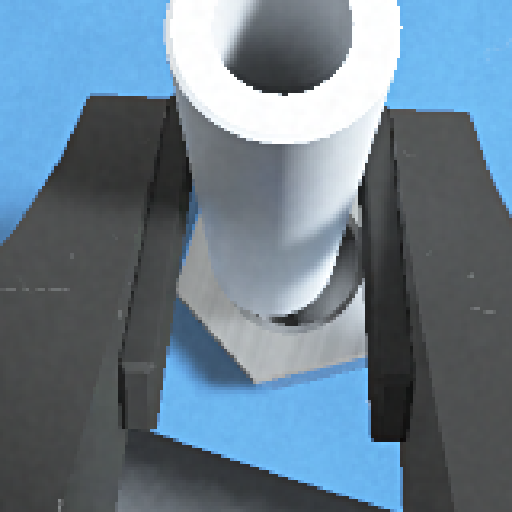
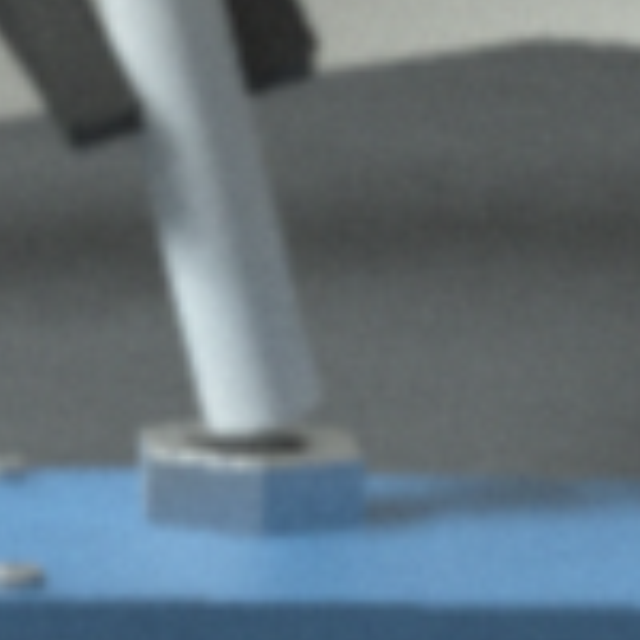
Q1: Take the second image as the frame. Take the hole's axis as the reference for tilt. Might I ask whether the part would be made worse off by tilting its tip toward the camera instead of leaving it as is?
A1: No
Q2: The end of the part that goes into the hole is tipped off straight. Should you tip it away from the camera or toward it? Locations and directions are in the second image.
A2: toward
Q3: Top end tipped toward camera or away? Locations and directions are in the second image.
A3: toward
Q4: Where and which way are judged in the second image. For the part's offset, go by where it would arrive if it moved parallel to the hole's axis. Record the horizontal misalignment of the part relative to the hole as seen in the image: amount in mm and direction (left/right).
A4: 1.3 mm right
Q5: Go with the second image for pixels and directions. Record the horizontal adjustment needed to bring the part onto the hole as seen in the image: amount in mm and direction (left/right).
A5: 1.3 mm left
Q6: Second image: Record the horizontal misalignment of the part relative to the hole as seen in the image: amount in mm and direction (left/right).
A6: 1.3 mm right
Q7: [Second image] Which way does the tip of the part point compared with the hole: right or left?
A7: Right
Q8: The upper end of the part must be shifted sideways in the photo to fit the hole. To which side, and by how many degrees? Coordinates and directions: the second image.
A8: Right, 15°
